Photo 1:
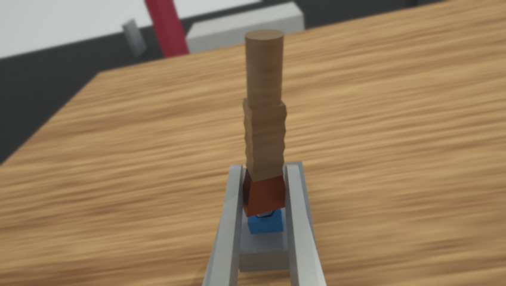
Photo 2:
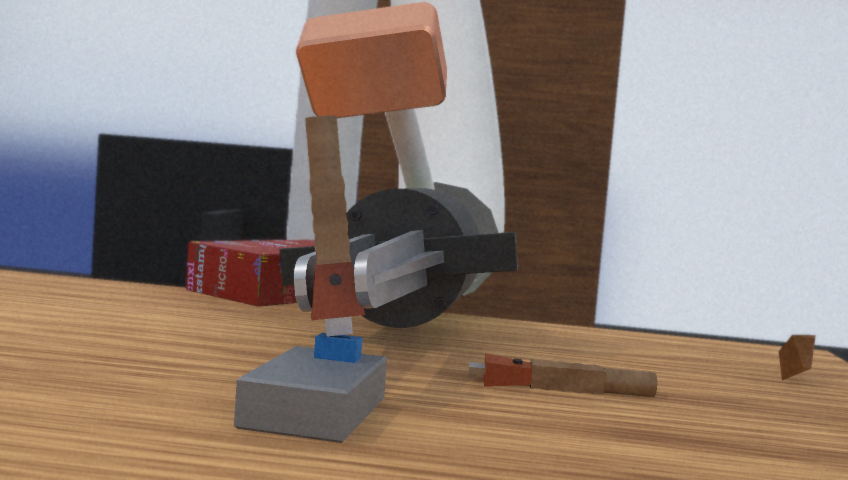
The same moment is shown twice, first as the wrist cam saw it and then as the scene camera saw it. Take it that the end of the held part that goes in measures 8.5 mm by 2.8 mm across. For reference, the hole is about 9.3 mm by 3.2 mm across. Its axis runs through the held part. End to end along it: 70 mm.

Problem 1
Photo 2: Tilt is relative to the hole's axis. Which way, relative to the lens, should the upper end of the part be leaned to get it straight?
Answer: Toward the lens
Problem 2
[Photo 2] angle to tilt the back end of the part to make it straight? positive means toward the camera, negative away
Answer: +2°
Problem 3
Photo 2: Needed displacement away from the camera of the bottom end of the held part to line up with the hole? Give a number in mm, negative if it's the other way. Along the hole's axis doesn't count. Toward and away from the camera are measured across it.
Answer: 0
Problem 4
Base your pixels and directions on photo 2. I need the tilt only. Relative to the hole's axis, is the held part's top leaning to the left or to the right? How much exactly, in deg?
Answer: 9° left
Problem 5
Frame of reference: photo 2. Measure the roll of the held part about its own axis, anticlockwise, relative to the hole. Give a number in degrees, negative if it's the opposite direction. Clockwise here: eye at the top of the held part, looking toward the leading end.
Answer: 19
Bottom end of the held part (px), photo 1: (264, 213)
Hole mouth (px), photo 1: (264, 214)
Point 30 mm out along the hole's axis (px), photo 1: (250, 158)
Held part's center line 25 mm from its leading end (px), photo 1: (264, 166)
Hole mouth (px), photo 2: (339, 336)
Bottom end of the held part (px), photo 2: (339, 334)
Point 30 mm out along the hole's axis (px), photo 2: (346, 244)
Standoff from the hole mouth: 1 mm
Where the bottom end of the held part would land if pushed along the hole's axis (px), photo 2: (339, 336)
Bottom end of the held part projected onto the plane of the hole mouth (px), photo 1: (264, 214)
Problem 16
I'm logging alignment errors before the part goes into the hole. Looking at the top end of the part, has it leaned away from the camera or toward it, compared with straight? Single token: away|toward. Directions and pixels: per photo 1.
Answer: toward
